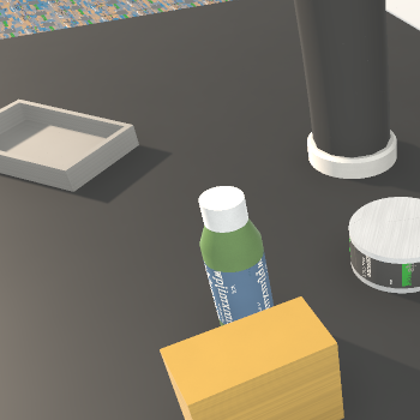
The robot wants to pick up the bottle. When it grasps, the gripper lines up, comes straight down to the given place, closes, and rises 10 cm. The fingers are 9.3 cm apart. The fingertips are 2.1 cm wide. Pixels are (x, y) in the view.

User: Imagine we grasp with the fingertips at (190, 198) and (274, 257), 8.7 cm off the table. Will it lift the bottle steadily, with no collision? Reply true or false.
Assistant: true
